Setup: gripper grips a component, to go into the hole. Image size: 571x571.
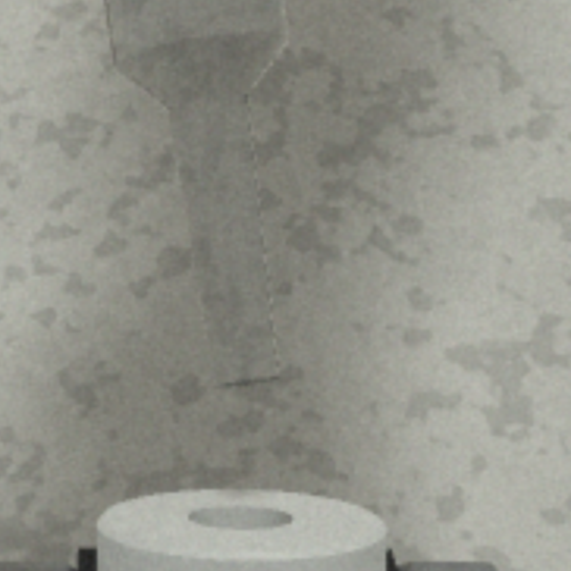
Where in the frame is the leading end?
[246, 382]
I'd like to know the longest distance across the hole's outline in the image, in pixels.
106
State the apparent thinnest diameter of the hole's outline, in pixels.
24
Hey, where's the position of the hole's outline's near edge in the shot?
[240, 529]
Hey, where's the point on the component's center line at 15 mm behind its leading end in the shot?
[215, 160]
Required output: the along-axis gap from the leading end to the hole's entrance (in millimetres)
9
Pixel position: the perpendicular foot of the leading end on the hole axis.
[241, 384]
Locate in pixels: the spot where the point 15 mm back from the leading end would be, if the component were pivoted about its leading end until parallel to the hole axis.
[249, 156]
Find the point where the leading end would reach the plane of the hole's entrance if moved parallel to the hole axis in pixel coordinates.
[245, 513]
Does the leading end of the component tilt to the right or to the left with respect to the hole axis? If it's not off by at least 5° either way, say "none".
Right
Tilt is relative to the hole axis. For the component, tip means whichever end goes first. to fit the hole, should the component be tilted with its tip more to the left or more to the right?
left
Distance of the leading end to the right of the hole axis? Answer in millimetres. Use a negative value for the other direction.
0
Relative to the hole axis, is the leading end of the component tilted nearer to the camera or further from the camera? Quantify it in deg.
2° nearer
